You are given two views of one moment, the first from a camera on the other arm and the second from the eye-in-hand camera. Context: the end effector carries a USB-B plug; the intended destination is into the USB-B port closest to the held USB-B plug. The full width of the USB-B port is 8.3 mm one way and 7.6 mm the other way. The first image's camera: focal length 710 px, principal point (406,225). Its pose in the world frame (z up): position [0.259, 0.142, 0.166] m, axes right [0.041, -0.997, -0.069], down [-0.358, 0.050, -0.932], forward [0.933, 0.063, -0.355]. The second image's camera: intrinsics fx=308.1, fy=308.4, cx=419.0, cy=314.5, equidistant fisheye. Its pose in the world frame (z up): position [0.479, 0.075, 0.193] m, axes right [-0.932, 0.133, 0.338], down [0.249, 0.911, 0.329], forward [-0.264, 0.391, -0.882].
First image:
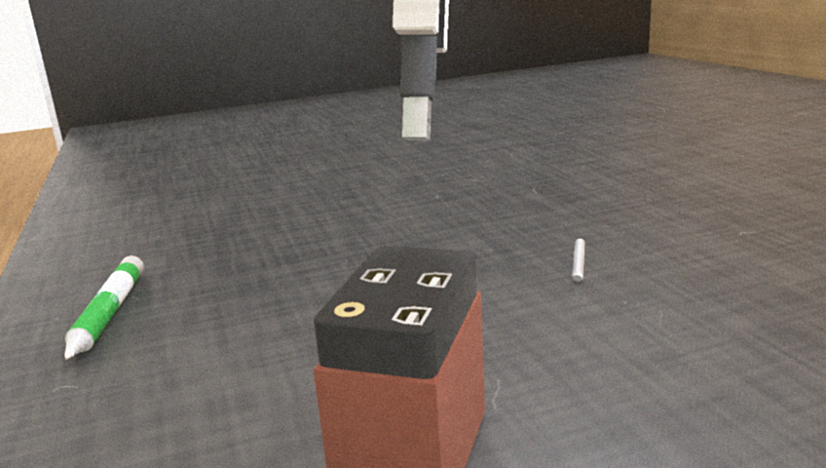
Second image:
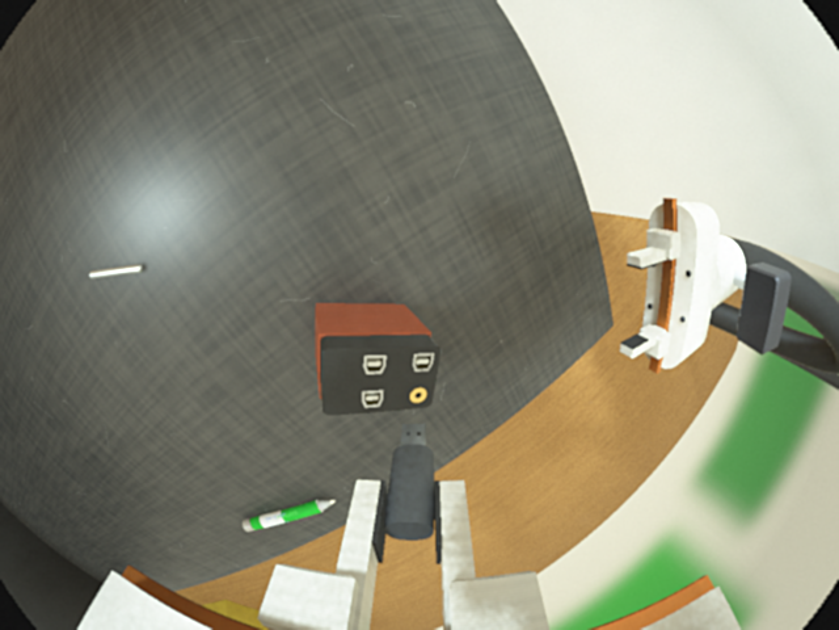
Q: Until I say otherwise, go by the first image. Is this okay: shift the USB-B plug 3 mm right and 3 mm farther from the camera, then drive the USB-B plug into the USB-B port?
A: Not yet. Tilt the USB-B plug's tail end 6 degrees left and 20 degrees closer to the camera, pivoting on its tip. Turn it 9 degrees clockwise, as seen from its tail end. Then make that move, and slide it straight in.
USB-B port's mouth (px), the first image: (434,279)
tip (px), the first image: (415,139)
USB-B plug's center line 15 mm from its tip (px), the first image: (417,88)
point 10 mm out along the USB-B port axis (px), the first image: (432,251)
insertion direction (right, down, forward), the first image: [0.07, 0.93, 0.36]
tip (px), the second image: (414,431)
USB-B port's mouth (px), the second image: (374,364)
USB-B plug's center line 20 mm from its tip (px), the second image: (412,472)
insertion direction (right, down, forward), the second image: [-0.34, -0.33, 0.88]
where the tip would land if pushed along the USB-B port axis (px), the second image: (382,367)
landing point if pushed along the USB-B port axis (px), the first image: (425,284)
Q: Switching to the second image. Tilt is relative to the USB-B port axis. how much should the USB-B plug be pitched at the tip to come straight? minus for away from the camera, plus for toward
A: +9°
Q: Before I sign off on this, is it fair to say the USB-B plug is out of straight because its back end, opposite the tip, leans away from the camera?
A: No
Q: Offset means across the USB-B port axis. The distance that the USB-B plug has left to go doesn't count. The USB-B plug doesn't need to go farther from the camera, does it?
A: No, it doesn't.
